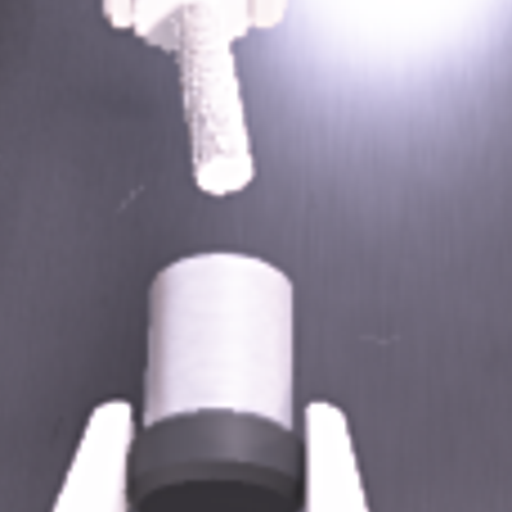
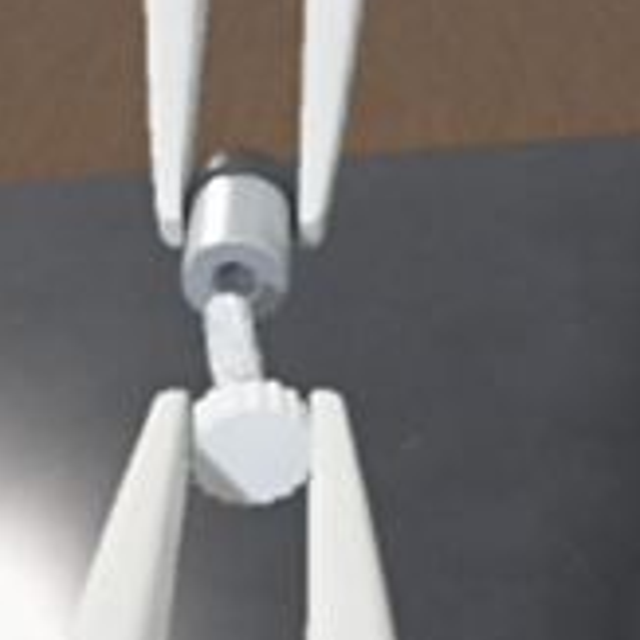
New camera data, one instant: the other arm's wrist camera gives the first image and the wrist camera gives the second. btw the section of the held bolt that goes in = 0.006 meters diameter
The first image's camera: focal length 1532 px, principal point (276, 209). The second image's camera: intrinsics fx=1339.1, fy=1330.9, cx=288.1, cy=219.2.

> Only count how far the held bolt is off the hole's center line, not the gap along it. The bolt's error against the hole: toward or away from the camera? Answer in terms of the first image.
Toward

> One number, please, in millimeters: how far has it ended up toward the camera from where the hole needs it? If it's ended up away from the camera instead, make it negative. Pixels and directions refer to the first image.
+3.4 mm

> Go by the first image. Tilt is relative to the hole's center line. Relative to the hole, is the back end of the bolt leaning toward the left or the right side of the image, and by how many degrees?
Toward the left side, 9 degrees

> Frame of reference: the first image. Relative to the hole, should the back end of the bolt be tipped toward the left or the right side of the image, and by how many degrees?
Toward the right side, 9 degrees
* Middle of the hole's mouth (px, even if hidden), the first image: (221, 289)
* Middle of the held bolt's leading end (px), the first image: (224, 177)
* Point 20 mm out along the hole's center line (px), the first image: (225, 131)
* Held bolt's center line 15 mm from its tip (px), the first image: (205, 65)
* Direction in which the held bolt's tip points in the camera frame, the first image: [0.16, 0.83, -0.54]
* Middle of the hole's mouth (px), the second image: (234, 283)
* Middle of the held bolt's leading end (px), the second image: (227, 313)
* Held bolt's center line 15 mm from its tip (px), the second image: (240, 386)
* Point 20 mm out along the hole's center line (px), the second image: (225, 374)
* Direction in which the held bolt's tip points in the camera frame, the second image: [-0.14, -0.53, 0.84]
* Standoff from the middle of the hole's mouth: 11.6 mm
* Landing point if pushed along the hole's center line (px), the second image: (233, 262)
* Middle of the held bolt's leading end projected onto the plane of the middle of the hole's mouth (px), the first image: (222, 272)

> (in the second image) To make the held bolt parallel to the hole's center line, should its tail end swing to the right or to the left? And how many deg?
9° left

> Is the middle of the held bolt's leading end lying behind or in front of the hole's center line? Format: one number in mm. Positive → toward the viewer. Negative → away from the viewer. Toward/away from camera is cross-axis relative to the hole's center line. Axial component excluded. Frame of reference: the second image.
3.3

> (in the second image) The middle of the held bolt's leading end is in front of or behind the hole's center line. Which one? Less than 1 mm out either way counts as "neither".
In front
